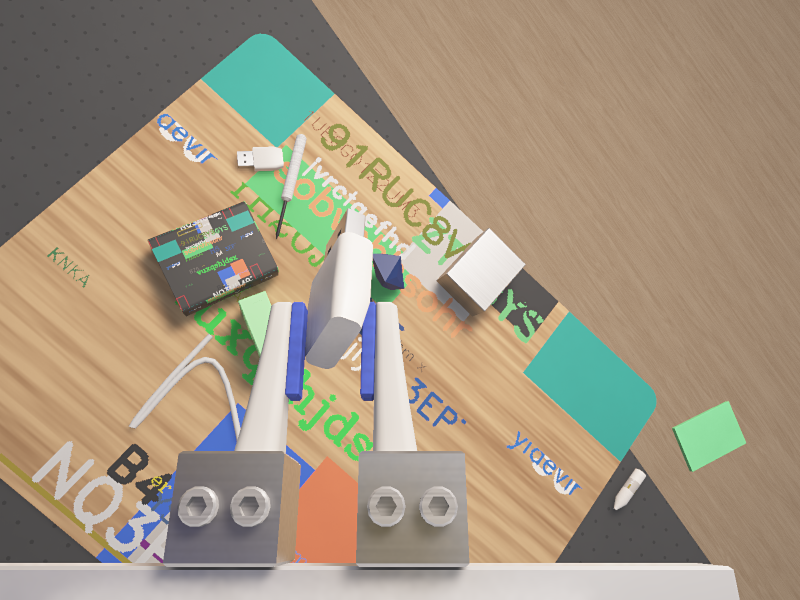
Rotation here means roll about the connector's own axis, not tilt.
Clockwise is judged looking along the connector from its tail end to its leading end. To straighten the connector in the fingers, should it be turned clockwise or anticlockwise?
anticlockwise

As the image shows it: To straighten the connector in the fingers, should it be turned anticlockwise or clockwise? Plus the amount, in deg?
anticlockwise, 28.6 degrees

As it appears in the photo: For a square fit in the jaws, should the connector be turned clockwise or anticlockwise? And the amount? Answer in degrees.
anticlockwise, 28.6 degrees
